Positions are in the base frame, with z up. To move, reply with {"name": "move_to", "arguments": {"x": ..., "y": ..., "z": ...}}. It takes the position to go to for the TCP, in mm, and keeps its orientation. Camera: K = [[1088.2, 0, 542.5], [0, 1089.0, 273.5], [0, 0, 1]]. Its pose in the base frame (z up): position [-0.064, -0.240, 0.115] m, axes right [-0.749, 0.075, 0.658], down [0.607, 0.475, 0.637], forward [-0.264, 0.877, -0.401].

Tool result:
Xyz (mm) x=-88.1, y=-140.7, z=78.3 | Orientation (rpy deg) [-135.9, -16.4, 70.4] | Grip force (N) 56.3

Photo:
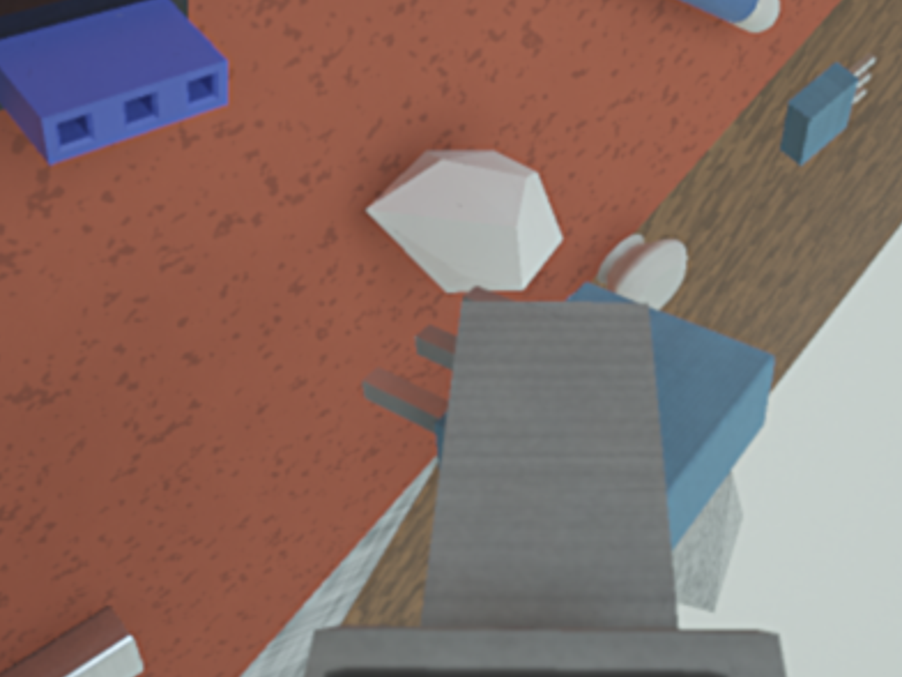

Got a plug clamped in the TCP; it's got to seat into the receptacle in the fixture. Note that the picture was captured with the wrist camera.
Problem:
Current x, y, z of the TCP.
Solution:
x=-88.1, y=-140.7, z=78.3
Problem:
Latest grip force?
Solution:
56.3 N
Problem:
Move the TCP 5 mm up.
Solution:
{"name": "move_to", "arguments": {"x": -88.1, "y": -140.7, "z": 83.3}}
